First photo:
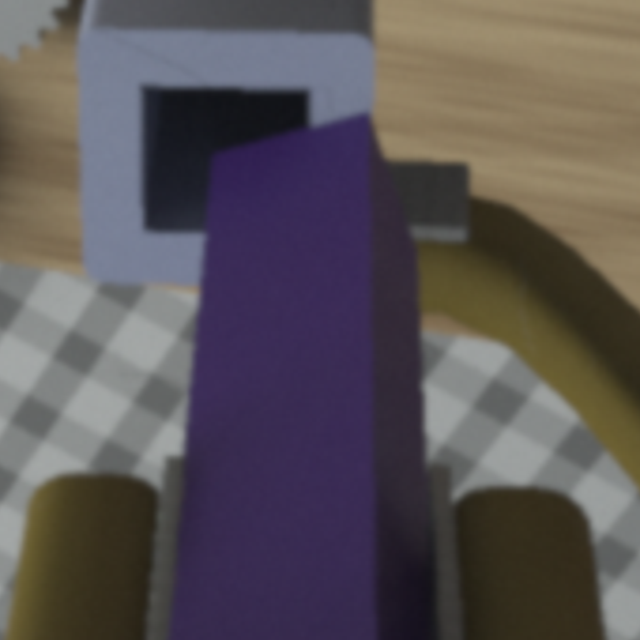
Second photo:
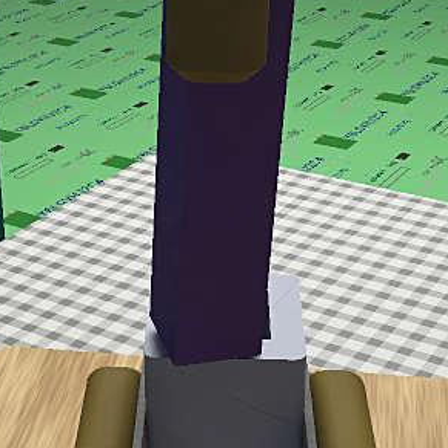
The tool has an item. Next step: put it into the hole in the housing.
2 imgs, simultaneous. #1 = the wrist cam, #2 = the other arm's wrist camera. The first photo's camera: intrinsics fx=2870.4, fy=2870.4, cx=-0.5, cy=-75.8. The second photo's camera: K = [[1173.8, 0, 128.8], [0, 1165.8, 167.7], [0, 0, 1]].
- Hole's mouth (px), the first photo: [225, 161]
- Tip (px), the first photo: [315, 201]
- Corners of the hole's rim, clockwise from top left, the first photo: [140, 85], [310, 89], [309, 236], [142, 232]
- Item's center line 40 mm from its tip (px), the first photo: [307, 543]
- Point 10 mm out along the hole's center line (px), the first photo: [218, 240]
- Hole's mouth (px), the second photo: [224, 313]
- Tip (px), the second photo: [203, 336]
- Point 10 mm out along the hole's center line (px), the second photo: [224, 243]
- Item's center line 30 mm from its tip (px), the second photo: [219, 105]
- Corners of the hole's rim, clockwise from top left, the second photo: [181, 289], [268, 290], [271, 339], [178, 338]
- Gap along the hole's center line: 1 mm
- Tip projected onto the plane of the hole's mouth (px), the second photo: [203, 340]
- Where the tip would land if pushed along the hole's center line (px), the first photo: [315, 196]

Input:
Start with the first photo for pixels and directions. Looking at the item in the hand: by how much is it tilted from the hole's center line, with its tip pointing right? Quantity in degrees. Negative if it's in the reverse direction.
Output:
0

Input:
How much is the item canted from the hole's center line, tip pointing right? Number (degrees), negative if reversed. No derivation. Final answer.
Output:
0

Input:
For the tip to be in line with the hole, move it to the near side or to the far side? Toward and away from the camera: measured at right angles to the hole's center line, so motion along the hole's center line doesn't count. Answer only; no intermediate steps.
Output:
Near side

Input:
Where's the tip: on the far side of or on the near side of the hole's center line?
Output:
Far side

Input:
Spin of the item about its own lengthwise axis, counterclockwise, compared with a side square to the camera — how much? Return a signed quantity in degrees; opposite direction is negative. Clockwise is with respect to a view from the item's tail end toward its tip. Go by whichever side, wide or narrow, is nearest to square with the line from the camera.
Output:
19

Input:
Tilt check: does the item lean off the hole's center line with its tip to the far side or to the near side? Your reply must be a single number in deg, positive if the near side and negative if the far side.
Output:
-4

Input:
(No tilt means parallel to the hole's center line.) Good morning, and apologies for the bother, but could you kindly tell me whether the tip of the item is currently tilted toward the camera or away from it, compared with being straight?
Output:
Away

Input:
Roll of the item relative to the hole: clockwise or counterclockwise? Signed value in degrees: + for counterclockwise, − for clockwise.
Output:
19

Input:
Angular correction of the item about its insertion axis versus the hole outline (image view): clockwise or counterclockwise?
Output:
clockwise

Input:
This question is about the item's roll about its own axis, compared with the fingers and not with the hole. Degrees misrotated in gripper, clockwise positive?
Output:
-19°

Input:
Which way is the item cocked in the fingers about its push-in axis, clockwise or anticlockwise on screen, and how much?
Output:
anticlockwise, 19°

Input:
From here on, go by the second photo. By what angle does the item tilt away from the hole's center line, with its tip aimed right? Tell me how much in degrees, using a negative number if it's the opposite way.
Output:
-4

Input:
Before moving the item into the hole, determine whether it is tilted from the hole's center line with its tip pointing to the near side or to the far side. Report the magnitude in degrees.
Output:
0 degrees
